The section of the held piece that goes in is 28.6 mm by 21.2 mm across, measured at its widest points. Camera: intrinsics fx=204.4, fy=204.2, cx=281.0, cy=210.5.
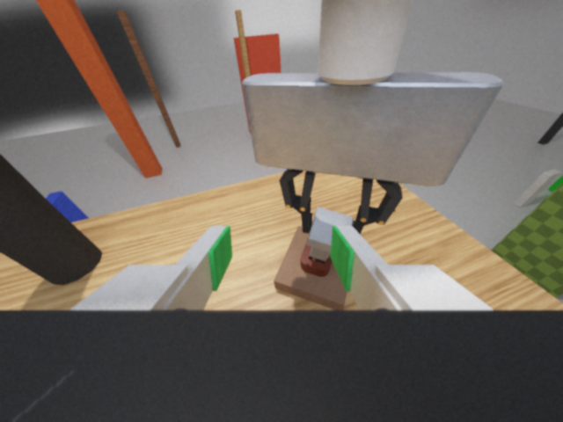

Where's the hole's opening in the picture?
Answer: [319, 252]
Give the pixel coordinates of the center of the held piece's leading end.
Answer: [319, 248]
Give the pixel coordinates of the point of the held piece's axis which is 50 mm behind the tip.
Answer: [328, 232]
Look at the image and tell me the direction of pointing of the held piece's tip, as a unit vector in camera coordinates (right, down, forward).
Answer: [-0.04, 0.51, 0.86]
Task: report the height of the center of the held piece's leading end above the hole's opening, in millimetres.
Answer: 8 mm
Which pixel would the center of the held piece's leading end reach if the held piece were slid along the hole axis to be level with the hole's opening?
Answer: [319, 251]
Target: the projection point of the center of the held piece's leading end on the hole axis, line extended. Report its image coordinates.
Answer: [319, 249]
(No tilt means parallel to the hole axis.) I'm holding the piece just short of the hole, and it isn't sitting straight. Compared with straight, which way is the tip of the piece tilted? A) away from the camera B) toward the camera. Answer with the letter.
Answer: A
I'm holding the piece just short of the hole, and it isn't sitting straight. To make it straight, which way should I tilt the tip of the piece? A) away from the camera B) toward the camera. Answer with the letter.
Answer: B
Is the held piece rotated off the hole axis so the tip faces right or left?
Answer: left
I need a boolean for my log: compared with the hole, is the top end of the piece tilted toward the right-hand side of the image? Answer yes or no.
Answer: yes
